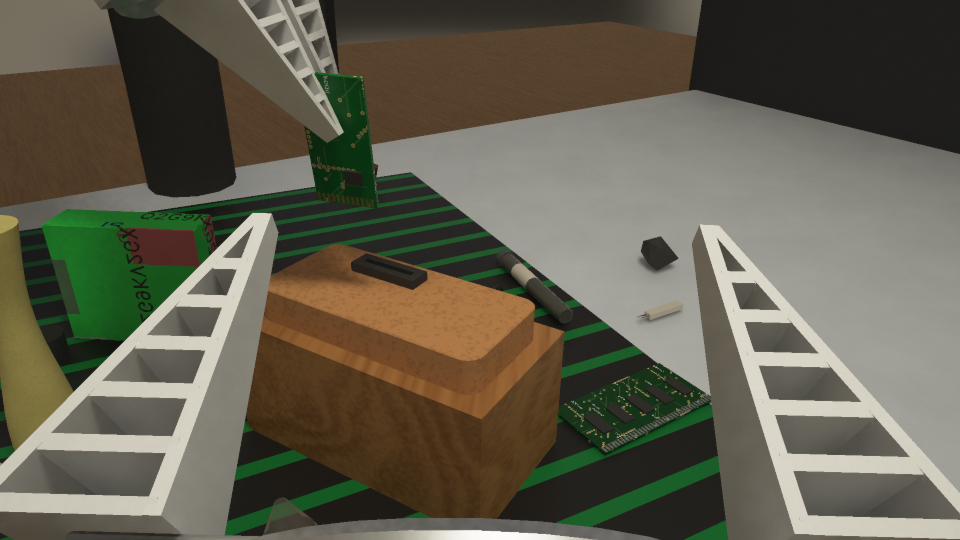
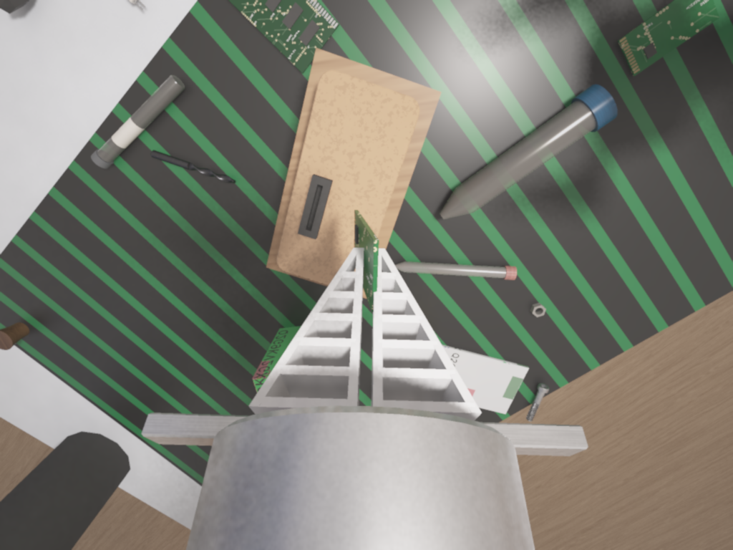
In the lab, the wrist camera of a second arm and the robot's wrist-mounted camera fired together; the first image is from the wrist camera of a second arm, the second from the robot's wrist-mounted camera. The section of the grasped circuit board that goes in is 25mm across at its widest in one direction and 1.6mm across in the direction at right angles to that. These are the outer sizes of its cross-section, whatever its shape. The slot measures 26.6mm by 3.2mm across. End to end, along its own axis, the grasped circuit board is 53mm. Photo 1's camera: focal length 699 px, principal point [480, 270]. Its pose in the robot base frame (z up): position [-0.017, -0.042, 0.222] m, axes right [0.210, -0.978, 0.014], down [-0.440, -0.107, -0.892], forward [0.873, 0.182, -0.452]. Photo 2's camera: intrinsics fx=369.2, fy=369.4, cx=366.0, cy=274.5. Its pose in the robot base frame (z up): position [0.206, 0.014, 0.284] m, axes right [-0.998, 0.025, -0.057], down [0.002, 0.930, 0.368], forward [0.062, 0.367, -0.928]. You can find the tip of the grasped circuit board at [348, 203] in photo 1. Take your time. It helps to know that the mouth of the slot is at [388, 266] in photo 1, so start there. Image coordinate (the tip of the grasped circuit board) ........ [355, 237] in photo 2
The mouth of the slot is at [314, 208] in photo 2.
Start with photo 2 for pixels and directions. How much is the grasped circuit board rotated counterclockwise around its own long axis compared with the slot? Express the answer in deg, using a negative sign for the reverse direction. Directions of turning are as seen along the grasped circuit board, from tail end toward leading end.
+16

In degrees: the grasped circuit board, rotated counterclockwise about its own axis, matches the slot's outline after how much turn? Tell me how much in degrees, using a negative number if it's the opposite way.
-16

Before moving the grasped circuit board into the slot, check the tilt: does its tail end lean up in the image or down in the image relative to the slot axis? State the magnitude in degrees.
Up, 1°

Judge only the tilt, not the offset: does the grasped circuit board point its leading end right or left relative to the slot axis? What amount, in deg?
Left, 12°

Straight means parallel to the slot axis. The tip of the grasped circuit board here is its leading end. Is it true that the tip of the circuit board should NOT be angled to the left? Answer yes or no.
yes

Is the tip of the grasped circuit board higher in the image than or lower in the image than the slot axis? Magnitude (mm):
Lower, 5 mm

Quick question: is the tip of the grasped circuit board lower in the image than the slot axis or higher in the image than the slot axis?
Lower

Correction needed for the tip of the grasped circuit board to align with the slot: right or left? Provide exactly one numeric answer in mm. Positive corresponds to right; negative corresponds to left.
-27
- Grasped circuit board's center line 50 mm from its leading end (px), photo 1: [329, 81]
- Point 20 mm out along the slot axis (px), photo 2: [306, 216]
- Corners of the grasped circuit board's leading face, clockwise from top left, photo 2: [354, 209], [357, 209], [357, 263], [353, 263]
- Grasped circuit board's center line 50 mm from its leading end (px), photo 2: [373, 274]
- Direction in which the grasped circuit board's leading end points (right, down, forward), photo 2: [-0.15, -0.34, 0.93]
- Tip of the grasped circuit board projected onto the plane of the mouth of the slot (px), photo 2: [361, 217]
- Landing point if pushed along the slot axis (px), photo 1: [355, 292]

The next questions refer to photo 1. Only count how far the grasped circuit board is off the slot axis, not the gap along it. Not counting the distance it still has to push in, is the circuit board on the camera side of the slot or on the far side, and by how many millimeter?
On the camera side, 23 mm.

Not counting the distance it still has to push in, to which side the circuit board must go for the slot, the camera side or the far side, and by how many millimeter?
To the far side, 23 mm.
